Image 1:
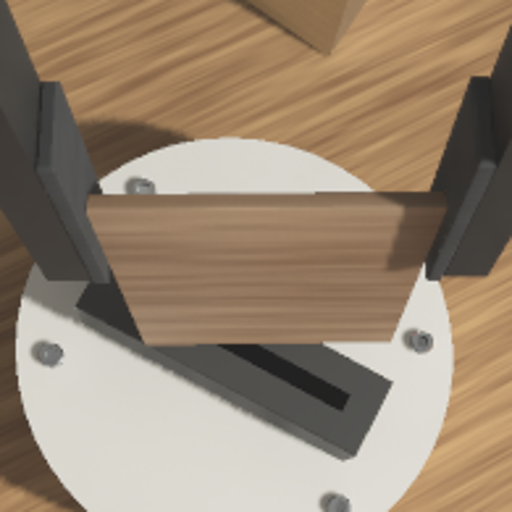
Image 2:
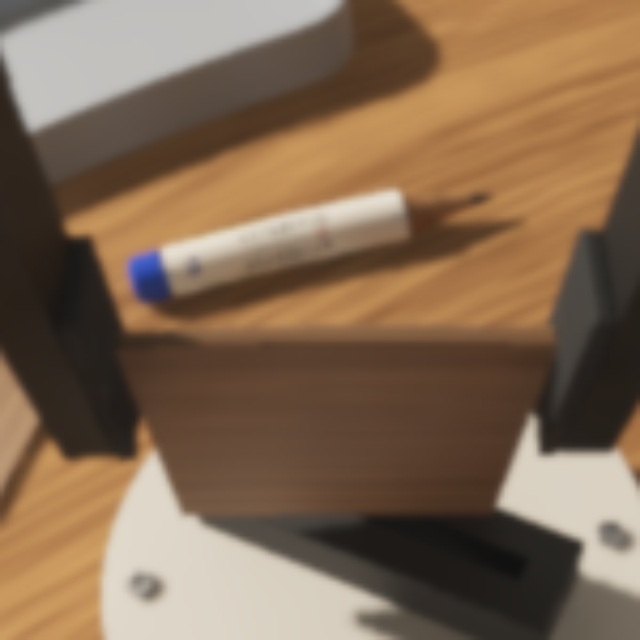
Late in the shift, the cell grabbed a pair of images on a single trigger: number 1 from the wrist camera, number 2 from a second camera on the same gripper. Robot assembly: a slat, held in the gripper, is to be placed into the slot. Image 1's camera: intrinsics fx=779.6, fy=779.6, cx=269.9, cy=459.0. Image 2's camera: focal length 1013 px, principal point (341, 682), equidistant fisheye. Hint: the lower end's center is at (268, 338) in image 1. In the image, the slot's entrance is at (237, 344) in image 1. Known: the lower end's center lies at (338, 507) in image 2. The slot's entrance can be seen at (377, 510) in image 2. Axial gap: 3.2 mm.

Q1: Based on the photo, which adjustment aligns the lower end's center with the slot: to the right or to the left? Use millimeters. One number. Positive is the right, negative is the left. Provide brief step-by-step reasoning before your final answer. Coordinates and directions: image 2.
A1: Lower end at (338, 507), slot at (377, 510)
Gap along the axis ≈ 3.2 mm
Pushed straight in, it lands at (340, 517)
Its miss has a component of 37.3 px to the left
Scale that way ≈ 6.19 px/mm
Offset = 37.3 / 6.19 = 6.0 mm
So: 6.0

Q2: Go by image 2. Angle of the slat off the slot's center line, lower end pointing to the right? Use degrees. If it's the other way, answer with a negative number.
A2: -5

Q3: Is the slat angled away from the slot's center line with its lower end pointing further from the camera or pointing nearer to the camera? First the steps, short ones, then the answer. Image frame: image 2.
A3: Lower end at (338, 507)
50 mm back along its center line: (336, 344)
If it were straight, that would be at (285, 300)
The difference has a component of 49.0 px nearer to the camera
At about 6.43 px/mm, that's 49.0 / 6.43 = 7.6 mm
Its rear end leans asin(7.6 / 50) = 9° that way, so its lower end points further from the camera
So: Further

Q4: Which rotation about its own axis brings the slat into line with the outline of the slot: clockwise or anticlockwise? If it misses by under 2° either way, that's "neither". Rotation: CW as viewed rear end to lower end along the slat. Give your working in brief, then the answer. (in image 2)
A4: Across its lower end, its midline runs from (182, 510) to (493, 507)
Matched to the slot, that would run from (202, 445) to (479, 575)
So it's rolled about 28° anticlockwise
So: Clockwise
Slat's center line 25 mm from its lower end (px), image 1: (267, 285)
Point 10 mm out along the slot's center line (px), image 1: (241, 333)
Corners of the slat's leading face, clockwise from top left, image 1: (145, 333), (390, 331), (390, 342), (145, 345)
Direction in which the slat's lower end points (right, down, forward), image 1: [0.00, 0.21, 0.98]
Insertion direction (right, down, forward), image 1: [-0.12, 0.08, 0.99]
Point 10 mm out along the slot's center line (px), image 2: (371, 478)
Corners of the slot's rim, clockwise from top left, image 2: (247, 449), (529, 558), (519, 580), (235, 468)
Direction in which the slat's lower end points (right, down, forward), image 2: [0.00, 0.21, 0.98]
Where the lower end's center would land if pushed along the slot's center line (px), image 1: (266, 341)

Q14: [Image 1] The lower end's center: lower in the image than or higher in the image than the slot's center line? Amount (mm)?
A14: 0.8 mm higher

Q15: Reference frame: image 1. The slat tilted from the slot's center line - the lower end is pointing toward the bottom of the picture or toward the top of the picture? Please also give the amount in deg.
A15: 8° down

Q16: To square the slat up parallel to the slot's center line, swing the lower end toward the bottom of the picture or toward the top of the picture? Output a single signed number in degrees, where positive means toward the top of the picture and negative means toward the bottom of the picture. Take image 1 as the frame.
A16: 8
